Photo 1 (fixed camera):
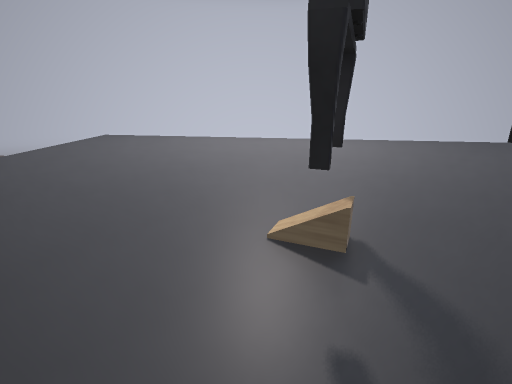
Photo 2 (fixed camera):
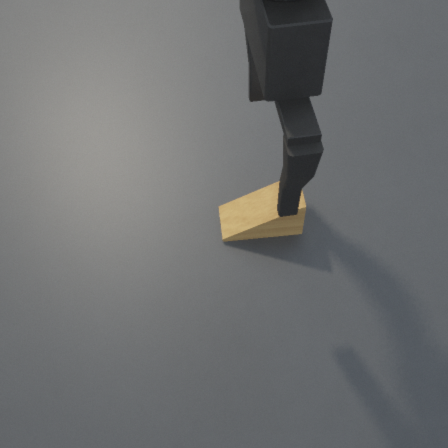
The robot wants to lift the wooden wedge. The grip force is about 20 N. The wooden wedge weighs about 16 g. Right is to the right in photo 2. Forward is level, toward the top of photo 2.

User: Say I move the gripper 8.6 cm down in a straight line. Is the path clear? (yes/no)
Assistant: no
